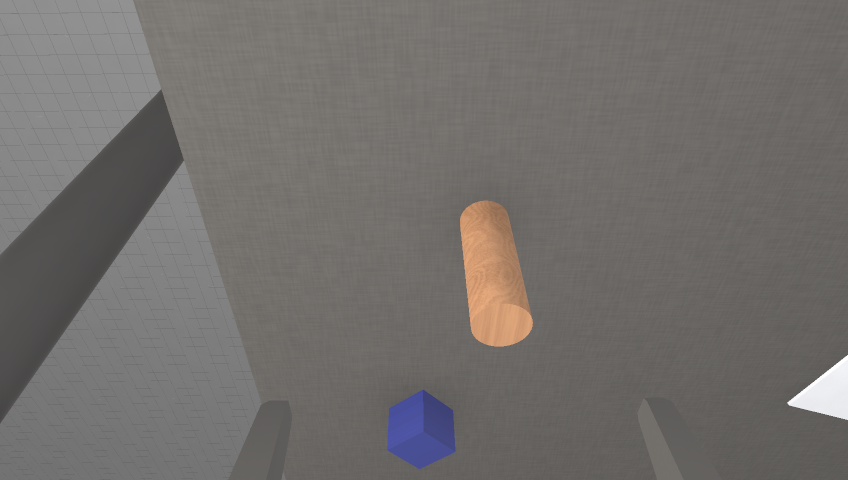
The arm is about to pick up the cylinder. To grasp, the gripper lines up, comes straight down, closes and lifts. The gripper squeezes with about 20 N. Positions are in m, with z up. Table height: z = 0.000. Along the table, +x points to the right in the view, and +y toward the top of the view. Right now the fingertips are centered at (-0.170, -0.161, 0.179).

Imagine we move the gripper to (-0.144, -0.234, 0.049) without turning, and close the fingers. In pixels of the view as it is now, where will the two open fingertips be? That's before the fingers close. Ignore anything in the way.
(413, 272) and (570, 271)

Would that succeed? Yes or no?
Yes

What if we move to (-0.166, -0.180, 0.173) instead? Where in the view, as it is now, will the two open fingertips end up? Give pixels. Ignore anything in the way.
(323, 429) and (631, 426)

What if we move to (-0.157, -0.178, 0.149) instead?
(364, 354) and (637, 352)

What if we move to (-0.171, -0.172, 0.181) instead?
(290, 444) and (625, 441)
